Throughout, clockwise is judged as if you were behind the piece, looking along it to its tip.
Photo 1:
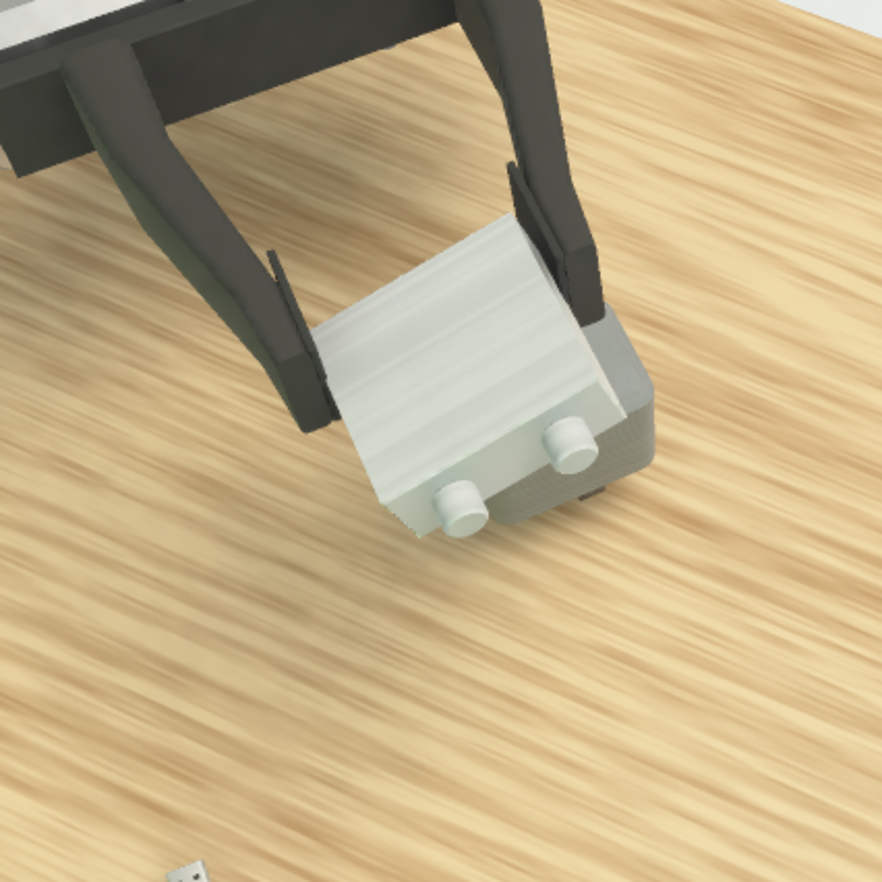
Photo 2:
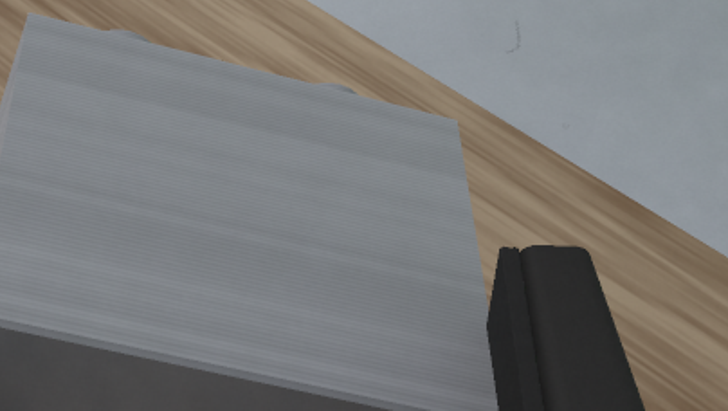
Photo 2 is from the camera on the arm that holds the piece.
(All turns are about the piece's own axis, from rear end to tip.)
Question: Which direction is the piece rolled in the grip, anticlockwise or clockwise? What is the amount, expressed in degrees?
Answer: 16 degrees clockwise
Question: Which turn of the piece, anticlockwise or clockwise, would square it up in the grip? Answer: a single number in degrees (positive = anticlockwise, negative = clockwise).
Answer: 16
